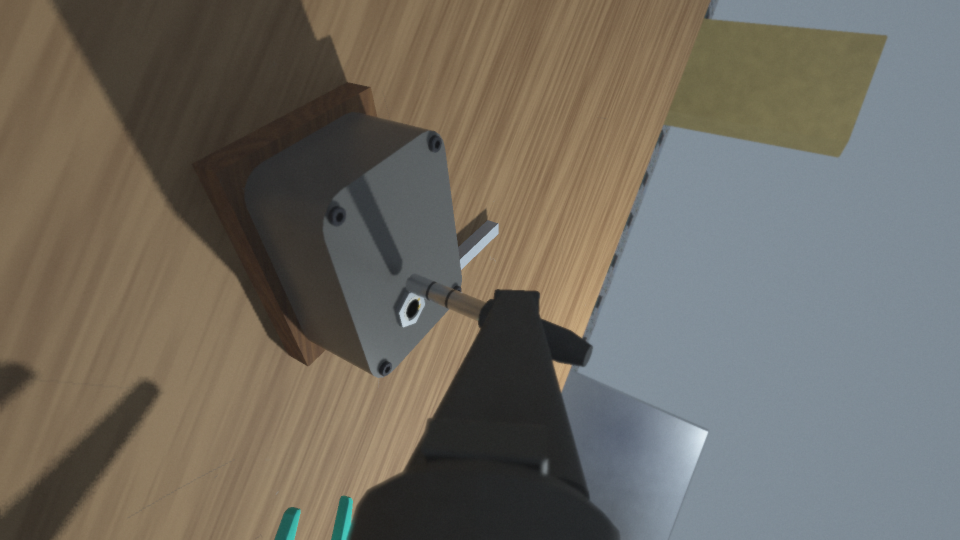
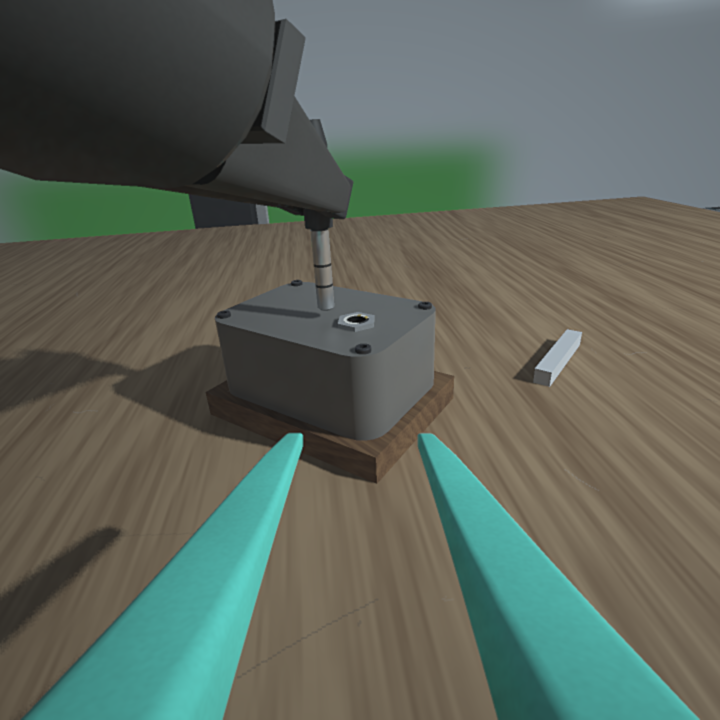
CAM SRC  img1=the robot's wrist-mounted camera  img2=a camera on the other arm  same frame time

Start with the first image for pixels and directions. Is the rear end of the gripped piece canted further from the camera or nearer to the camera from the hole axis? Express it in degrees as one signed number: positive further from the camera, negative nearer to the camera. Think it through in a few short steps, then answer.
If it were straight, the gripped piece would be seen about 57° from end-on
It's seen about 57° from end-on
Its rear end leans 57 - 57 = 0°
So: 0
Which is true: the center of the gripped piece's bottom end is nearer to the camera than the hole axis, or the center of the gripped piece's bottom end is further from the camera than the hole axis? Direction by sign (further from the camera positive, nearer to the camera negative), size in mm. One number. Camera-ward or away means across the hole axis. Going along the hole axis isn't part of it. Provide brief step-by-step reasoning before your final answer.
The first image: tip at [410, 281], hole at [412, 308]
The second image: tip at [326, 308], hole at [356, 319]
Let g be the gap along the axis, d the offset away from the first image's camera, and s the offset downward in the first image
s ≈ -7.9 mm
In the first image it looks -4.4 mm out along the axis: 0.85 g + 0.53 d + 0.01 s = -4.4
In the second image it looks -11.0 mm across the axis (right is positive): 1.0 d + 0.01 s = -11.0
Solving: g = 1.7 mm, d = -10.9 mm
So: -10.9
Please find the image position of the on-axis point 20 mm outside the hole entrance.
[459, 329]
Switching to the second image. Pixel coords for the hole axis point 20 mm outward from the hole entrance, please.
[353, 264]
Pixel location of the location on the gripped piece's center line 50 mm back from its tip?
[313, 164]
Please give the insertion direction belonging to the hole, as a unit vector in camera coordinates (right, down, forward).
[0.05, 0.89, 0.45]
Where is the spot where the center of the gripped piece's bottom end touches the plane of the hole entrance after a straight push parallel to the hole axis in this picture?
[326, 313]
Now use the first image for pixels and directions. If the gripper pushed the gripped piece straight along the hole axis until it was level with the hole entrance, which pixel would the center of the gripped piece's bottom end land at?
[406, 280]
